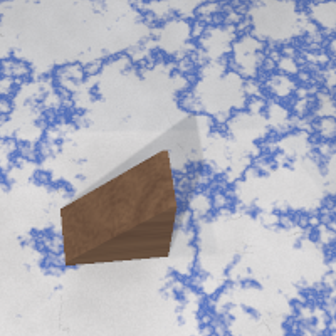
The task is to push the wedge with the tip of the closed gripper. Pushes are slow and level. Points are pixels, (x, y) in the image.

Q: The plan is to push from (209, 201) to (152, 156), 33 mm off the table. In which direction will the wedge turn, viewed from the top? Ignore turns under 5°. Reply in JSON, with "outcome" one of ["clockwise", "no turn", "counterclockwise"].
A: {"outcome": "counterclockwise"}
